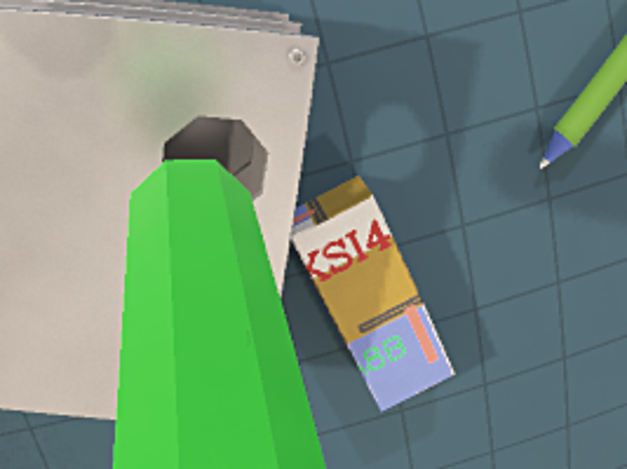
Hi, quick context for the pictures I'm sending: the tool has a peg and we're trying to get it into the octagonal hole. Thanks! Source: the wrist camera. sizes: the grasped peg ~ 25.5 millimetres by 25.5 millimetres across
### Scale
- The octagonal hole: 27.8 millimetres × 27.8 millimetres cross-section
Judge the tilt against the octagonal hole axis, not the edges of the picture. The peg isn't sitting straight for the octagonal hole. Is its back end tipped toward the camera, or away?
Away
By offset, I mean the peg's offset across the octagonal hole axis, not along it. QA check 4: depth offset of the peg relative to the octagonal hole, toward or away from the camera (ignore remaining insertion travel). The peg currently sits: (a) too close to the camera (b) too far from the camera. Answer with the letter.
a
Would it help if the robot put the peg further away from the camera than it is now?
Yes
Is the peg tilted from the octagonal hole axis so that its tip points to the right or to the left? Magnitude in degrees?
right, 1°
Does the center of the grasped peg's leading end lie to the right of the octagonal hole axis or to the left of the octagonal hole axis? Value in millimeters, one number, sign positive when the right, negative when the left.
-7.6
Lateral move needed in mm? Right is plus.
7.6 mm
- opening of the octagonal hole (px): [214, 168]
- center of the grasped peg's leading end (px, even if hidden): [189, 214]
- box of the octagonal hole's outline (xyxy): [160, 116, 267, 218]
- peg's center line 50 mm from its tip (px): [202, 334]
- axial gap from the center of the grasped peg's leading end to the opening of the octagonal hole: 43.7 mm
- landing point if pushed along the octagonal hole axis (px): [182, 157]
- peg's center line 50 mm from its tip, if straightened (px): [202, 321]
